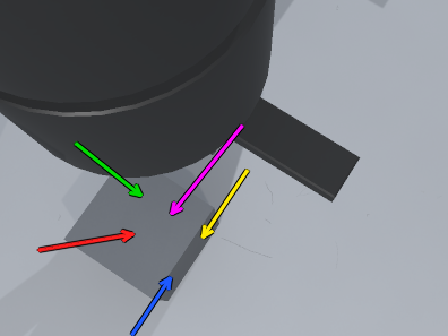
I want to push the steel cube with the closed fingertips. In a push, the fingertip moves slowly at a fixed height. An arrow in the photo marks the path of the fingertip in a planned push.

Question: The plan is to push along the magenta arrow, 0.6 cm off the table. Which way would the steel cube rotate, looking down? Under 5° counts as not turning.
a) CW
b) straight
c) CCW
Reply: b
